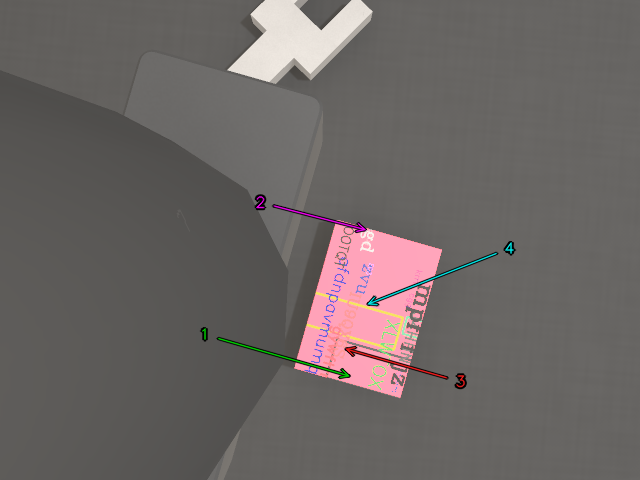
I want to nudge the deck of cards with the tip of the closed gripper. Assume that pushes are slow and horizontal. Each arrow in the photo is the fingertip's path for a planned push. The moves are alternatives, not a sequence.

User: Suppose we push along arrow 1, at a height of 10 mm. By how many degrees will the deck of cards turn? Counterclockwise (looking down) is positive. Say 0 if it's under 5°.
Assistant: 35

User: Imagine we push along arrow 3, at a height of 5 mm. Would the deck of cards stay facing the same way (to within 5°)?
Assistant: No.

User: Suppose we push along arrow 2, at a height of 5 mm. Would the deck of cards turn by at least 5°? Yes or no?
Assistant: Yes
